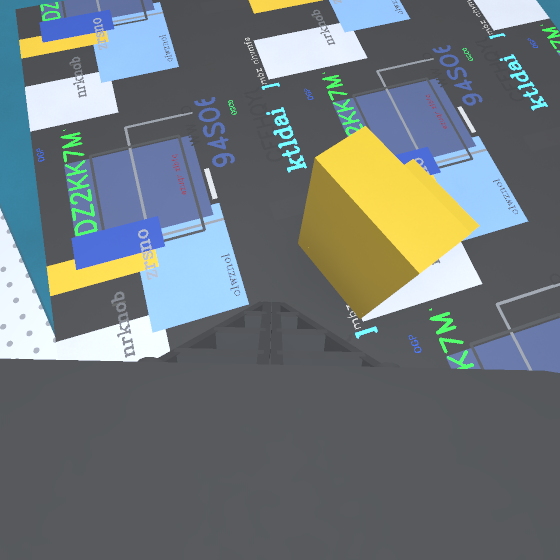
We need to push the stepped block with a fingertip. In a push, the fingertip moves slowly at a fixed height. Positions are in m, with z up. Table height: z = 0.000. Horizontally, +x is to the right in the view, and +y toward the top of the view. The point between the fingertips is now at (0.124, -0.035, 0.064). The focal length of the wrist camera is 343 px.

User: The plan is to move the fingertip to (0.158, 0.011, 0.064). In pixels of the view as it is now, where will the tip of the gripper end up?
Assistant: (371, 181)

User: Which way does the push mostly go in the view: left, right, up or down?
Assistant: up

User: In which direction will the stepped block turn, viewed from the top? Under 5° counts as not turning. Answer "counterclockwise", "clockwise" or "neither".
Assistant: clockwise

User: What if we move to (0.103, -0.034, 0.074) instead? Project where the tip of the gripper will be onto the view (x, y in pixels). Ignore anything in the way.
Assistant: (199, 299)

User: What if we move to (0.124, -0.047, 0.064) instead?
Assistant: (271, 351)

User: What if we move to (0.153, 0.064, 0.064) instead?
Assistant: (348, 64)

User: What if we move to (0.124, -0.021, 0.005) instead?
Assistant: (270, 307)

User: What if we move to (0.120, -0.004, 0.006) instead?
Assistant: (264, 275)

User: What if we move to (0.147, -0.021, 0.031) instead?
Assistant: (326, 294)

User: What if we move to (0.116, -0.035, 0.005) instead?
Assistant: (254, 338)
